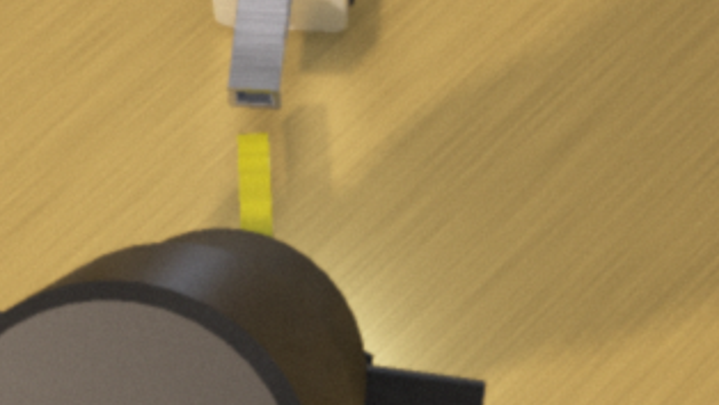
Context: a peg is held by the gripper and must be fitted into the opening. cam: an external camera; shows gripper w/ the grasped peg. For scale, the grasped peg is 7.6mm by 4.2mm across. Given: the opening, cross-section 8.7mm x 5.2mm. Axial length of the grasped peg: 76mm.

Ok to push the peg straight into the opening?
Not yet. Tilt the peg's tail end 7 degrees left, pivoting on its tip. Shift the peg 0.8 mm left and 9.6 mm toward the camera. Then slide it straight in.
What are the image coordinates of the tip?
(253, 137)
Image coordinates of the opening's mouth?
(254, 98)
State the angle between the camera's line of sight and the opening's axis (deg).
60 degrees
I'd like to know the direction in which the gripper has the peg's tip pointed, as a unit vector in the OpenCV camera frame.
[-0.02, -0.85, 0.53]
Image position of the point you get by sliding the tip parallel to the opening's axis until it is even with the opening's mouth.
(255, 118)
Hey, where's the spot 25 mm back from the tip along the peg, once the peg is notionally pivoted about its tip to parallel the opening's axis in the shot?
(243, 226)
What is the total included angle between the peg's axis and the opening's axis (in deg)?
7 degrees
